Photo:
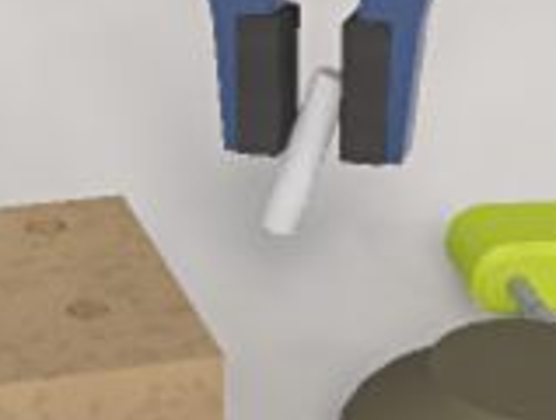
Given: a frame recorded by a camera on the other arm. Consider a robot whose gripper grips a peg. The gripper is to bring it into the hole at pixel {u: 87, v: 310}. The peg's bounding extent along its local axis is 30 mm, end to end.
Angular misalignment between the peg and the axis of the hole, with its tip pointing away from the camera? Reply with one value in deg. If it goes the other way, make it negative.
4
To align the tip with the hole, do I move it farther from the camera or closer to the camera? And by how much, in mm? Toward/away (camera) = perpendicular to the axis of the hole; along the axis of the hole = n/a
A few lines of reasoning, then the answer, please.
Tip at (276, 227), hole at (87, 310)
Gap along the axis ≈ 9.7 mm
Pushed straight in, it lands at (274, 276)
Its miss has a component of 37.2 px farther from the camera
Scale that way ≈ 2.69 px/mm
Offset = 37.2 / 2.69 = 13.8 mm
Final answer: 13.8 mm closer
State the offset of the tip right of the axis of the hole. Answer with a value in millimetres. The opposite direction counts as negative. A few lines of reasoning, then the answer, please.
Tip at (276, 227), hole at (87, 310)
Gap along the axis ≈ 9.7 mm
Pushed straight in, it lands at (274, 276)
Its miss has a component of 186.5 px right
Scale that way ≈ 5.79 px/mm
Offset = 186.5 / 5.79 = 32.2 mm
Final answer: 32.2
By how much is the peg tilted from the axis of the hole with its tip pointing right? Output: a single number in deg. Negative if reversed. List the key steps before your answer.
Tip at (276, 227)
30 mm back along its center line: (333, 76)
If it were straight, that would be at (283, 64)
The difference has a component of 49.8 px right
At about 6.04 px/mm, that's 49.8 / 6.04 = 8.2 mm
Its upper end leans asin(8.2 / 30) = 16° that way, so its tip points left
Final answer: -16
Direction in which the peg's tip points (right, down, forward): [-0.27, 0.86, 0.44]
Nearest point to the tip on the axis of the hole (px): (87, 258)
